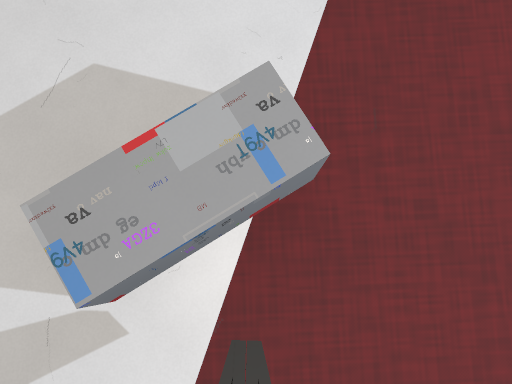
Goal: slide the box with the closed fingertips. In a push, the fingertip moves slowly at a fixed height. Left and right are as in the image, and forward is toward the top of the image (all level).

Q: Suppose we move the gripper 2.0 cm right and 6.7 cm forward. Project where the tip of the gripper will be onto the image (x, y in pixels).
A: [318, 97]

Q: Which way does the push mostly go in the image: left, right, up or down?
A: up

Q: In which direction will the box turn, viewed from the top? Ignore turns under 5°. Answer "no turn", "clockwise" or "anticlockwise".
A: anticlockwise
